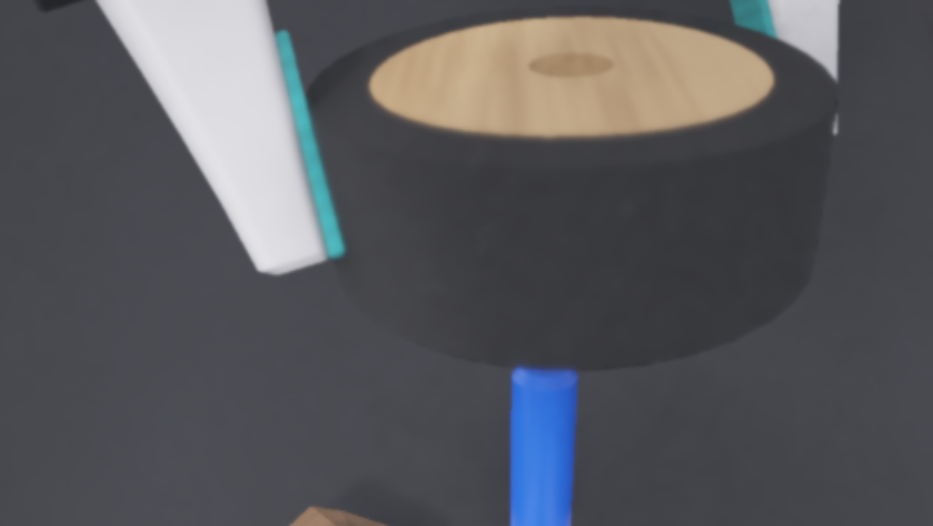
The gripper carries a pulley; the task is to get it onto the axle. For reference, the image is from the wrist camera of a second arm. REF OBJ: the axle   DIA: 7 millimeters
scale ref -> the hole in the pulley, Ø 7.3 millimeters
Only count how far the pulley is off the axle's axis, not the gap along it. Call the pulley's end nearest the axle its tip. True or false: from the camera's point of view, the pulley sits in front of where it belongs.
True
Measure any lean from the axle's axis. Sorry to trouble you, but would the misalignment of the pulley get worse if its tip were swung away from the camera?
Yes
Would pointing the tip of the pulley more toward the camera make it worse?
No
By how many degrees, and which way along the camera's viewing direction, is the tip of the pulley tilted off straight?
11° away from the camera
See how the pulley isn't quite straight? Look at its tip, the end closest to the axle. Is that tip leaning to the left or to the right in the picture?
Right
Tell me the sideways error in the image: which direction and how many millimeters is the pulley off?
Right, 2.4 mm
